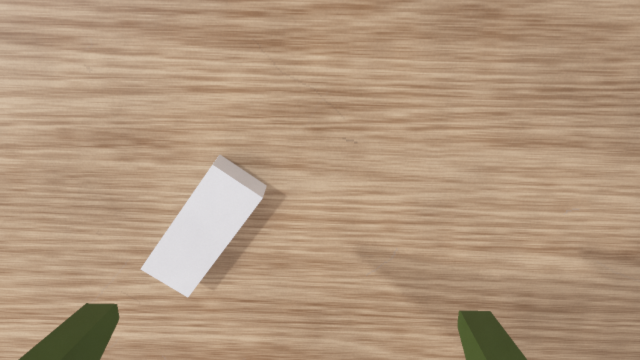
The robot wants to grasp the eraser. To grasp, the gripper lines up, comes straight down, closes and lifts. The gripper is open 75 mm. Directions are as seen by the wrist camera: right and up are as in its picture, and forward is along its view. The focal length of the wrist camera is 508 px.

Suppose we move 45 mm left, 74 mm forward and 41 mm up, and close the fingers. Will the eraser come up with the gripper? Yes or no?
No
